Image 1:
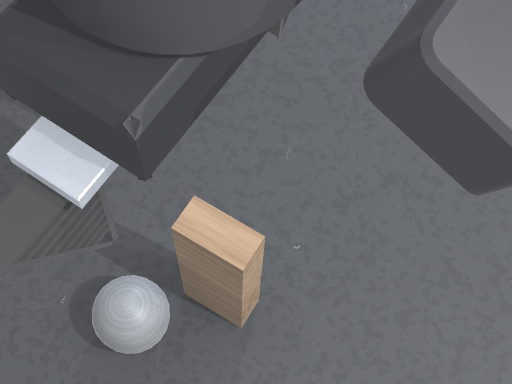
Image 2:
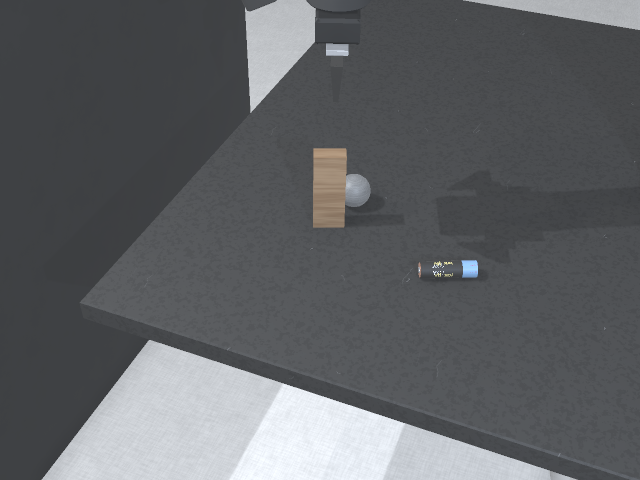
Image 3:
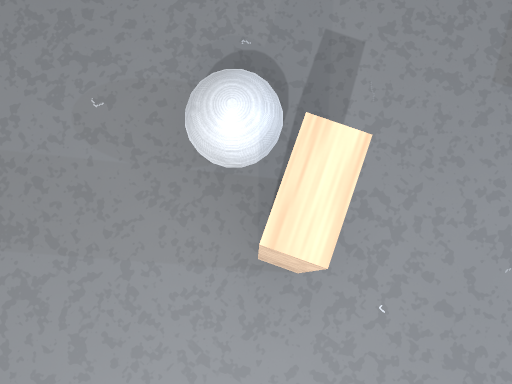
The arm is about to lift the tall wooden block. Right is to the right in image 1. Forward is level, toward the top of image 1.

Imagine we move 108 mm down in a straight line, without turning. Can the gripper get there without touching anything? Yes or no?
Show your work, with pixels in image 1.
Path of the gripper's tip: (196, 126) to (206, 234)
Height above the table: 213 mm to 105 mm
Nothing is in the way.
Answer: Yes
